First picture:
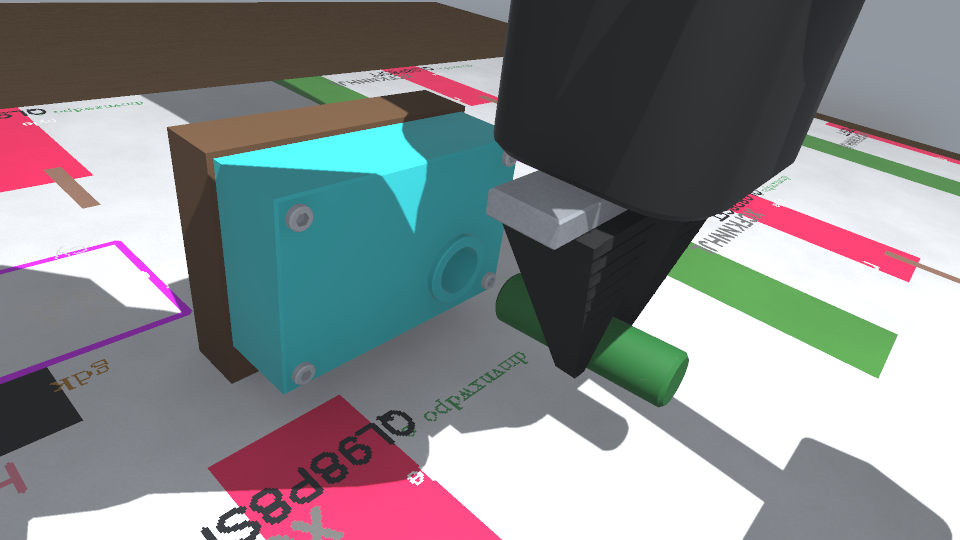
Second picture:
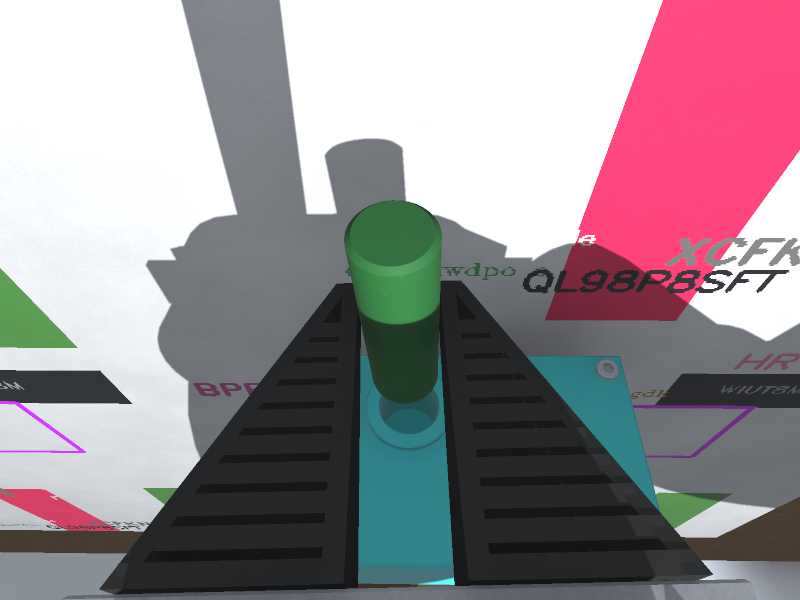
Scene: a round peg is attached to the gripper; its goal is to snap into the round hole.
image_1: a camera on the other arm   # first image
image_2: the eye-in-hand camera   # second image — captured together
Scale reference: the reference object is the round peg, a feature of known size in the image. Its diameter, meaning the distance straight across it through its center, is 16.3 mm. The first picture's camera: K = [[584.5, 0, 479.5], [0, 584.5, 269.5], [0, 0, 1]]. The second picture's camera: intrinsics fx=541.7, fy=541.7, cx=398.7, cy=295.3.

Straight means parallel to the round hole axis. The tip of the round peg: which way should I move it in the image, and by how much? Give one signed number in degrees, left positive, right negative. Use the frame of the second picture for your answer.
1.9°

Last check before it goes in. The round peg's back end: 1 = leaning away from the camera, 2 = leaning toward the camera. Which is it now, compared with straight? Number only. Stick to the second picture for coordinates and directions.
2

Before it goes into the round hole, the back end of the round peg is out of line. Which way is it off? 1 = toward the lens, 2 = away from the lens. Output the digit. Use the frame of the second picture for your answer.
1

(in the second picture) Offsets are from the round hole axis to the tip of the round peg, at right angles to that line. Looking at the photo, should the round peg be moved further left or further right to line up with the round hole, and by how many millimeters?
Further right, 1.0 mm

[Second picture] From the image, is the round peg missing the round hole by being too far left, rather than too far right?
Yes

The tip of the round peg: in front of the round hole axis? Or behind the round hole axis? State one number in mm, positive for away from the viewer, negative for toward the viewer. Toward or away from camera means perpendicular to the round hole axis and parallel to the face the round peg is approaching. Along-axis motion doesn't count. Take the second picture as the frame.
-1.0

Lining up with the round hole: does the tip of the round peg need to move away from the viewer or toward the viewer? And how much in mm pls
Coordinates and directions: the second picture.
Away, 1.0 mm
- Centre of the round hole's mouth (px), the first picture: [459, 270]
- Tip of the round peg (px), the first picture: [509, 295]
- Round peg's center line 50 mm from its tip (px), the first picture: [657, 372]
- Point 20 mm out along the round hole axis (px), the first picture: [506, 298]
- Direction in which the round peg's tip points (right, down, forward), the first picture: [-0.76, -0.39, 0.52]
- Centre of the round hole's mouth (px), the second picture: [409, 405]
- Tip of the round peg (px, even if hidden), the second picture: [405, 374]
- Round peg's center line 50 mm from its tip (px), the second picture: [394, 251]
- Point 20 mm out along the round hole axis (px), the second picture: [409, 371]
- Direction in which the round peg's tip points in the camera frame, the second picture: [0.05, 0.55, 0.84]
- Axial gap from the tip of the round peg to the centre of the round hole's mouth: 20.3 mm
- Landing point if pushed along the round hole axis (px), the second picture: [405, 408]
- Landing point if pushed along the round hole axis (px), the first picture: [462, 266]

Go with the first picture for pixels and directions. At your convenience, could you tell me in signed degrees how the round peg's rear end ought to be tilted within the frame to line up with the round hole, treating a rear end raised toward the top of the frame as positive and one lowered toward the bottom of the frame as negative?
-3.4°

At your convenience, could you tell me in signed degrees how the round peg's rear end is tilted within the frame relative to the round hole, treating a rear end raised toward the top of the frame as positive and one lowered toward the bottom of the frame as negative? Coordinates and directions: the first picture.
+3.4°
